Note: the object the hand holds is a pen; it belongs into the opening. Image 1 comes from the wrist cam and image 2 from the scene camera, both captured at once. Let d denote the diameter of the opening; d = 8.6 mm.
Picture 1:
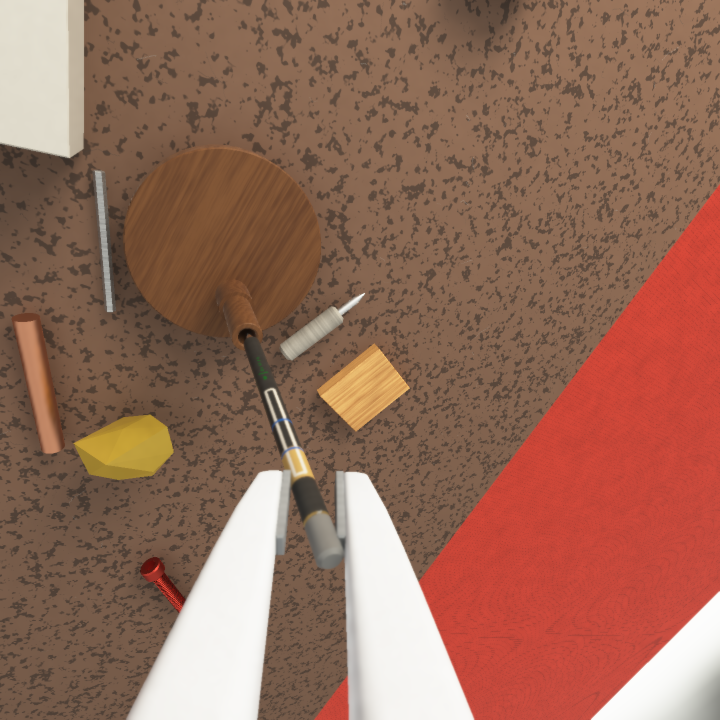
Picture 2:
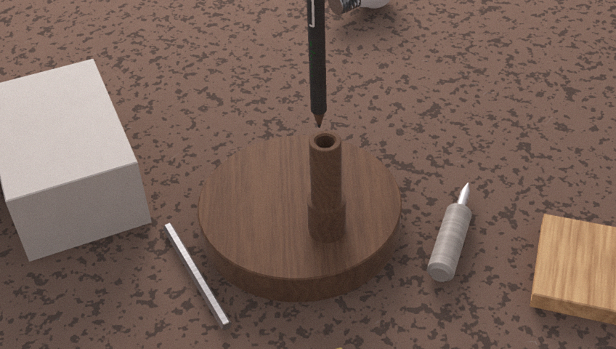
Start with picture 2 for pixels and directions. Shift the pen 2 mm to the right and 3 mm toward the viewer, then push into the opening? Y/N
Yes. It's already straight, so go ahead.
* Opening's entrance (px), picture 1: (247, 337)
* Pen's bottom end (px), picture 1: (248, 334)
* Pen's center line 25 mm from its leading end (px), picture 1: (257, 359)
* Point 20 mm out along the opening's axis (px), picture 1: (254, 356)
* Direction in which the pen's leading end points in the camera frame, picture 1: [-0.35, -0.46, 0.81]
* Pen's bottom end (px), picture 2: (319, 127)
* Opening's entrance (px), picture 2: (325, 140)
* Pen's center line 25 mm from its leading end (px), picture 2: (317, 82)
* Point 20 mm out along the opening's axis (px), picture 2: (324, 105)
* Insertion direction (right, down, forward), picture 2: [0.03, 0.73, 0.68]
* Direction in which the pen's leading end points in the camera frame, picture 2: [0.03, 0.73, 0.68]
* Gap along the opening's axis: 5 mm
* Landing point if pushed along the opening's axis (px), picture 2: (319, 136)
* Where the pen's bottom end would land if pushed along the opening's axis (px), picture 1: (246, 329)
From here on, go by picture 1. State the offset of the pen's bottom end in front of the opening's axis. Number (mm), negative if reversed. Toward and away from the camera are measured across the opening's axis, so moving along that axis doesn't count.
+4
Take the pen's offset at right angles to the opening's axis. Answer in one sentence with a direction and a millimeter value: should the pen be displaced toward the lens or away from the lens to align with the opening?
It should be displaced 4 mm away from the lens.
